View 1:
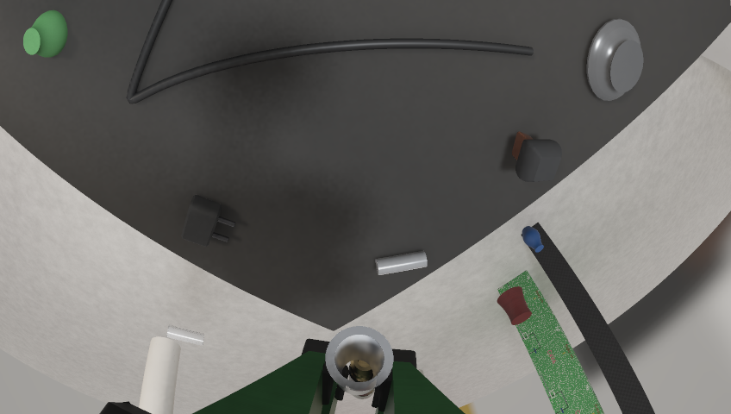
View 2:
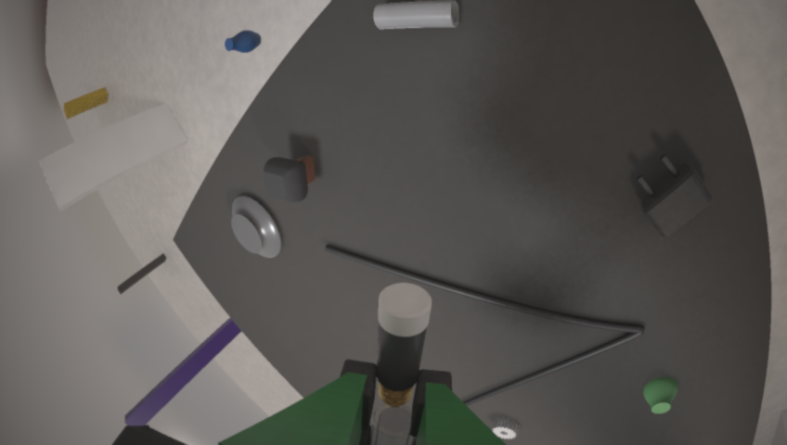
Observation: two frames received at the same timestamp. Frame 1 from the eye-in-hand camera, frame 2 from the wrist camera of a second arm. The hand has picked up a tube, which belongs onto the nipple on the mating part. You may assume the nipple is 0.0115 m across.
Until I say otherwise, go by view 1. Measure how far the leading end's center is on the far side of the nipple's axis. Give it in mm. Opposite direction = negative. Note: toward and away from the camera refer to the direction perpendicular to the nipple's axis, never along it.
-7.1
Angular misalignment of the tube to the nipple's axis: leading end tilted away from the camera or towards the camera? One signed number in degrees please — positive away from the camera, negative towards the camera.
10.7
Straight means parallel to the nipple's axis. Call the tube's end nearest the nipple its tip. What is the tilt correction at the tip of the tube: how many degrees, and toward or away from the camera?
10.7° toward the camera
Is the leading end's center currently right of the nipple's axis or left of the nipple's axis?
left
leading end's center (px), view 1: [357, 374]
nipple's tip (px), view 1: [364, 360]
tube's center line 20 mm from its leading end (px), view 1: [358, 369]
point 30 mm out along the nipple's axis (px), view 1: [367, 331]
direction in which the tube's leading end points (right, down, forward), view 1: [-0.03, 0.57, 0.82]
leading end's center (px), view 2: [396, 419]
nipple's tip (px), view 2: [394, 396]
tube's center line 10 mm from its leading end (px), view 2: [392, 435]
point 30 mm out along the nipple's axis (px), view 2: [390, 433]
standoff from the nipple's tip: 3.1 mm
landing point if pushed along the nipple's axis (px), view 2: [396, 414]
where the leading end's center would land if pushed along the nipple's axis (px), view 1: [357, 376]
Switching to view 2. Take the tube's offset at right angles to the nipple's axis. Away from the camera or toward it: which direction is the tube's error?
Toward the camera.
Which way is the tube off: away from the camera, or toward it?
toward
